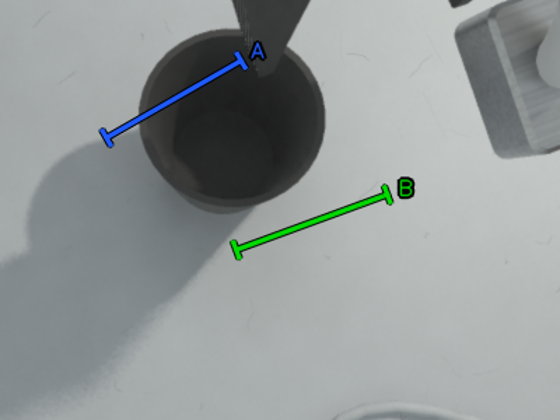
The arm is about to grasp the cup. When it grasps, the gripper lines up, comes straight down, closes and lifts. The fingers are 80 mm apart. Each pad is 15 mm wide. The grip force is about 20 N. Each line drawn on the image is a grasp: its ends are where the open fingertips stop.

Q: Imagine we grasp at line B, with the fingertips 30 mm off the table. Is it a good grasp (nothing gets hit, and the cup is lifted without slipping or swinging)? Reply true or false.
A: false
